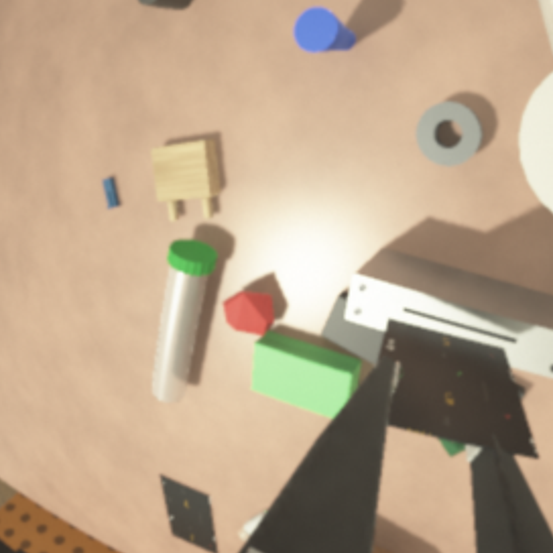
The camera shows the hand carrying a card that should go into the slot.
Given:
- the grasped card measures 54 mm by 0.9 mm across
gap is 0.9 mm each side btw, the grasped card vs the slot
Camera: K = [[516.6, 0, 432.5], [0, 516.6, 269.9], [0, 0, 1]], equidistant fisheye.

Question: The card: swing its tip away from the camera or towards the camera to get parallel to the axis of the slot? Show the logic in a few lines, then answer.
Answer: Tip at [446, 333]
50 mm back along its center line: [450, 385]
If it were straight, that would be at [425, 390]
The difference has a component of 11.6 px towards the camera
At about 2.38 px/mm, that's 11.6 / 2.38 = 4.9 mm
Its rear end leans asin(4.9 / 50) = 6° that way, so its tip points away from the camera
So: towards
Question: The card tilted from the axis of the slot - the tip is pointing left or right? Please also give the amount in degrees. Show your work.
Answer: Tip at [446, 333]
50 mm back along its center line: [450, 385]
If it were straight, that would be at [425, 390]
The difference has a component of 21.6 px right
At about 2.82 px/mm, that's 21.6 / 2.82 = 7.7 mm
Its rear end leans asin(7.7 / 50) = 9° that way, so its tip points left
So: left, 9 deg
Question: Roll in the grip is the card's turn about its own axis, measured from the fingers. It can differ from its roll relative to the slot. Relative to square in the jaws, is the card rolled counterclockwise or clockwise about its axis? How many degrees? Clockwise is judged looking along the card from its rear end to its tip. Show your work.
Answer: Across its tip, its midline runs from [390, 318] to [501, 347]
Square in the fingers, that would run from [397, 303] to [493, 362]
So it's rolled about 17° counterclockwise
So: counterclockwise, 17 deg
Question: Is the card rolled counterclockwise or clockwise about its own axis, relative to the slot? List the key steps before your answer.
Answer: Across its tip, its midline runs from [390, 318] to [501, 347]
Matched to the slot, that would run from [390, 320] to [501, 345]
So it's rolled about 2° clockwise
So: clockwise
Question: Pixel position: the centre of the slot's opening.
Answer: [459, 325]
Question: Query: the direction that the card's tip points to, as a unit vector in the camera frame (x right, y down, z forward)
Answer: [0.00, -0.25, 0.97]
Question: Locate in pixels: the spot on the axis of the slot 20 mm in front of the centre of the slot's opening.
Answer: [453, 343]
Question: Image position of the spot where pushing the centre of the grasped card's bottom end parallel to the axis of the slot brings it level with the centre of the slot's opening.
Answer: [451, 321]
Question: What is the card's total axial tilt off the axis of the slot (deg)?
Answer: 10 deg
